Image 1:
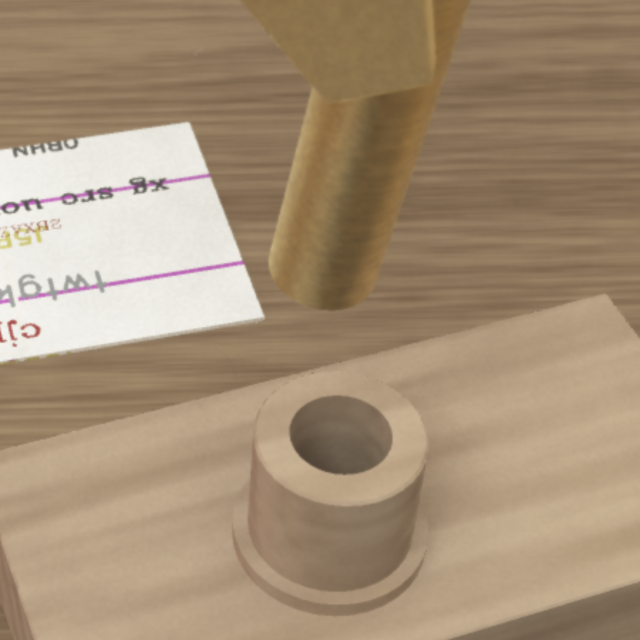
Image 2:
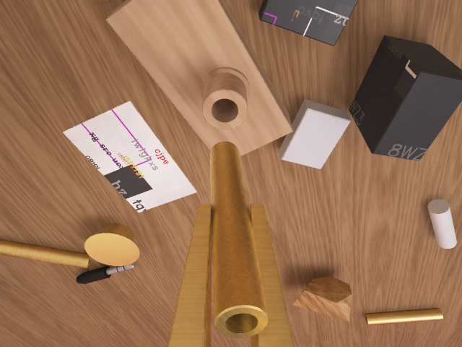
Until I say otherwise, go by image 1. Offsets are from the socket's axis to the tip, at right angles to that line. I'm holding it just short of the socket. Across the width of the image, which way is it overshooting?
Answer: To the left.

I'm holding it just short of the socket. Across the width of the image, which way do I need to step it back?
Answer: To the right.

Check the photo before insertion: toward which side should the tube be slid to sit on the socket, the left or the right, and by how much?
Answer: The right, 4.4 mm

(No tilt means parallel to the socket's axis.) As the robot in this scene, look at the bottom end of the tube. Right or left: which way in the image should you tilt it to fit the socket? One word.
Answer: right

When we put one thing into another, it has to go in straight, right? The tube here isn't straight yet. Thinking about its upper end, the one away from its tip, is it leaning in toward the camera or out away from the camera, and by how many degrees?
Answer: In toward the camera, 4 degrees.

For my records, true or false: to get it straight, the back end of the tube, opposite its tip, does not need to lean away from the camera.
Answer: False

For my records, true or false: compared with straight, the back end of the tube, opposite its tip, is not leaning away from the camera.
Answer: True
